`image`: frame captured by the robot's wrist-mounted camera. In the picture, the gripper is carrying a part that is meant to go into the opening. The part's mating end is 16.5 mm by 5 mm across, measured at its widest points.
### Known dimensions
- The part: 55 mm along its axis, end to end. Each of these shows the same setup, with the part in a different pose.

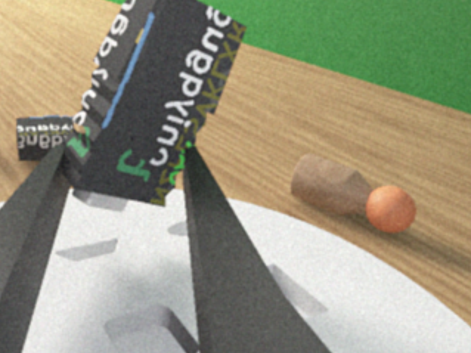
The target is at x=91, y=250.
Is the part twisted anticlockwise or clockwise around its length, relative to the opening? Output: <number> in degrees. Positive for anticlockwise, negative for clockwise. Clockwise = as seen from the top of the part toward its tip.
-1.7
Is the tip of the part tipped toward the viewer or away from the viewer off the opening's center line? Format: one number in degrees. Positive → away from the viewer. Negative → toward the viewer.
-7.1
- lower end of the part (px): x=101, y=204
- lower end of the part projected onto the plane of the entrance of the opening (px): x=99, y=239
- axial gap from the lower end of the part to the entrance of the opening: 10.3 mm

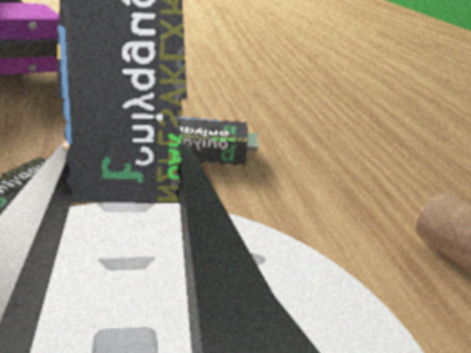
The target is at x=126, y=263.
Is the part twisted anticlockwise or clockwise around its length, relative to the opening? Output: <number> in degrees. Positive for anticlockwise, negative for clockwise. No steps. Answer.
-2.2
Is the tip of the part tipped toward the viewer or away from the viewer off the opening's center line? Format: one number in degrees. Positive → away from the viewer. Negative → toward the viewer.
-1.8
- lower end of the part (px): x=125, y=207
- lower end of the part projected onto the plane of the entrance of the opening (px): x=128, y=279
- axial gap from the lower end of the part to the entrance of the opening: 24.1 mm

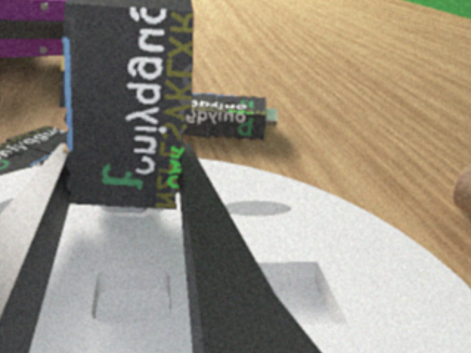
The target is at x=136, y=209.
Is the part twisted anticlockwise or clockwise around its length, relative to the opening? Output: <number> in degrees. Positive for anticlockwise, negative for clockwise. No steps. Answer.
-0.6
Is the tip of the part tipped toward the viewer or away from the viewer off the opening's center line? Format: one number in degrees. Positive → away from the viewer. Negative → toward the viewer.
+8.1
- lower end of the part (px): x=123, y=206
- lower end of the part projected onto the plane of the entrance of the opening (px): x=123, y=210
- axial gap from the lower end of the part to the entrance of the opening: 1.3 mm

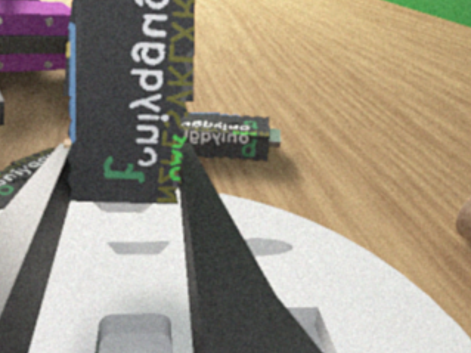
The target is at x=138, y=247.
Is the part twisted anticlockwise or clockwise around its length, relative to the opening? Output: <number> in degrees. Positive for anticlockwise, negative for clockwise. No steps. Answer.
+3.3
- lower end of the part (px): x=122, y=207
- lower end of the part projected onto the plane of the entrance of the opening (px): x=124, y=245
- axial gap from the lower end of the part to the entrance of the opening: 11.8 mm

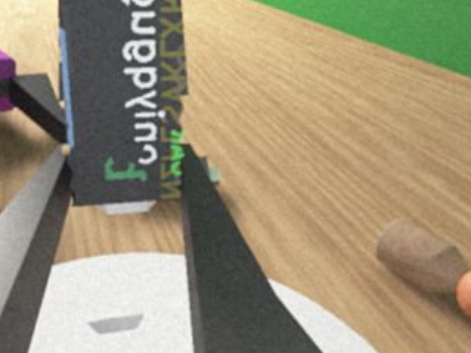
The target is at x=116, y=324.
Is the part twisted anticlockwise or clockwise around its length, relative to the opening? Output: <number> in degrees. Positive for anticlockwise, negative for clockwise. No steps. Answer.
-2.9
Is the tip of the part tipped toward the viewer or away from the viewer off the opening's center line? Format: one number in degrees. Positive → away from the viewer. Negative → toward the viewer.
0.0
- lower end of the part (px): x=126, y=207
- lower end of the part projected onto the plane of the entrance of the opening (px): x=130, y=323
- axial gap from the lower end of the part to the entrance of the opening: 39.8 mm

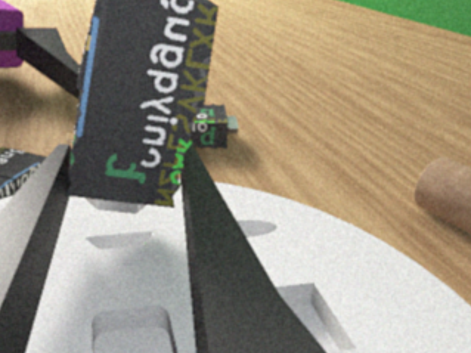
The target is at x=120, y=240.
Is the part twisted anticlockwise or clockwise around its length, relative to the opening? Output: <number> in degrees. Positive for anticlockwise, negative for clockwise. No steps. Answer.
-1.9
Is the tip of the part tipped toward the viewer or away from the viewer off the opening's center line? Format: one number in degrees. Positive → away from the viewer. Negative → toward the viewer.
-0.5
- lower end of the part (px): x=116, y=207
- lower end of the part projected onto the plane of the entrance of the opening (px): x=117, y=226
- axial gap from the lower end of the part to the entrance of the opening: 5.8 mm

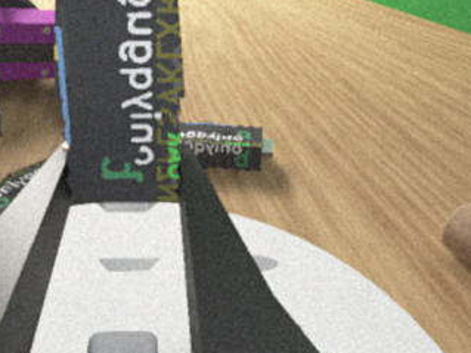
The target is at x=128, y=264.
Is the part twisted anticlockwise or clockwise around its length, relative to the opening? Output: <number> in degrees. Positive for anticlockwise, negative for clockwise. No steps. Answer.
0.0
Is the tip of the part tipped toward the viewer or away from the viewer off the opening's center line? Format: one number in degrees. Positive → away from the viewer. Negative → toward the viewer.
0.0
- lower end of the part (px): x=126, y=207
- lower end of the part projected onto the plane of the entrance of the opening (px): x=128, y=264
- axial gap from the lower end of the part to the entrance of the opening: 18.3 mm

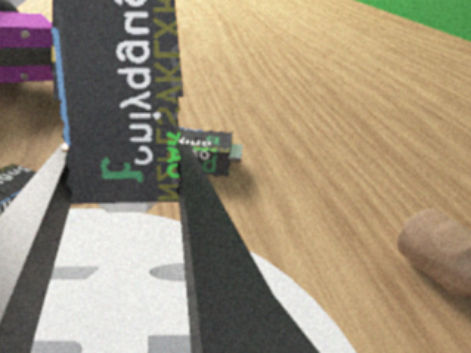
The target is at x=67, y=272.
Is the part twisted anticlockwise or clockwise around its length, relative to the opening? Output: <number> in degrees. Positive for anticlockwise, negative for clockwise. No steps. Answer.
+0.4
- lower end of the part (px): x=127, y=207
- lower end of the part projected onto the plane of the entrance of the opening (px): x=129, y=272
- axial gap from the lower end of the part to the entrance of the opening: 21.0 mm
